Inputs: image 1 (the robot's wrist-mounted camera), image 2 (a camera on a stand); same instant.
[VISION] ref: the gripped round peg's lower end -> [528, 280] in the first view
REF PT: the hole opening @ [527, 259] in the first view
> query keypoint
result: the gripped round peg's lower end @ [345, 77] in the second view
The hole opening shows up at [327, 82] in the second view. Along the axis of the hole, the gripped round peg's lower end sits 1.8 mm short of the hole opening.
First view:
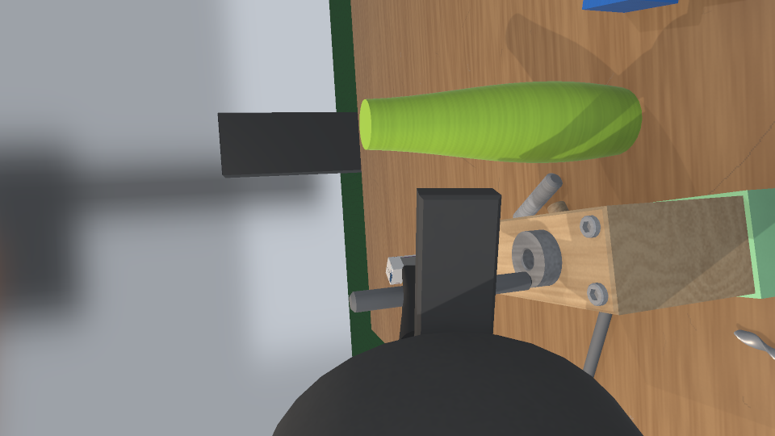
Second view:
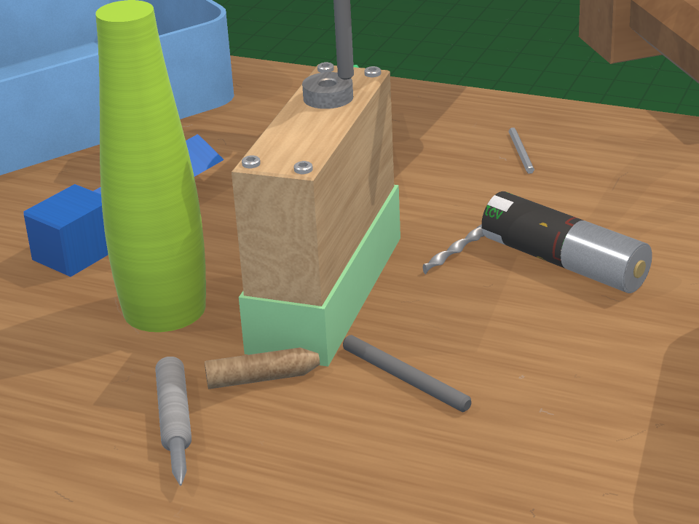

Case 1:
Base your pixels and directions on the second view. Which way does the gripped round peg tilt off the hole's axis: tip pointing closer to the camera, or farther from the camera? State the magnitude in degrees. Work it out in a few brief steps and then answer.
If it were straight, the gripped round peg would be seen about 66° from end-on
It's seen about 66° from end-on
Its back end leans 66 - 66 = 0°
Answer: 0°
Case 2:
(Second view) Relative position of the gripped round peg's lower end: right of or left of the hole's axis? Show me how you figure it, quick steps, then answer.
Tip at [345, 77], hole at [327, 82]
Gap along the axis ≈ 1.8 mm
Pushed straight in, it lands at [346, 81]
Its miss has a component of 18.8 px right
Scale that way ≈ 2.61 px/mm
Offset = 18.8 / 2.61 = 7.2 mm
Answer: Right
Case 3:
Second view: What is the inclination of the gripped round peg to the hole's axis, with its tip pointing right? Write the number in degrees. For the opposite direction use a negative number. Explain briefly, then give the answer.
Tip at [345, 77]
30 mm back along its center line: [342, 3]
If it were straight, that would be at [342, 3]
The difference has a component of 0.0 px left
At about 2.69 px/mm, that's 0.0 / 2.69 = 0.0 mm
Its back end leans asin(0.0 / 30) = 0° that way
Answer: 0
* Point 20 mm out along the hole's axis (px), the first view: [474, 265]
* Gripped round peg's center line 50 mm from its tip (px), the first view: [384, 298]
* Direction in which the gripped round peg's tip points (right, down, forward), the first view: [0.96, -0.07, 0.28]
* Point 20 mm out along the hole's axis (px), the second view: [324, 33]
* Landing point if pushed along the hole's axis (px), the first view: [533, 279]
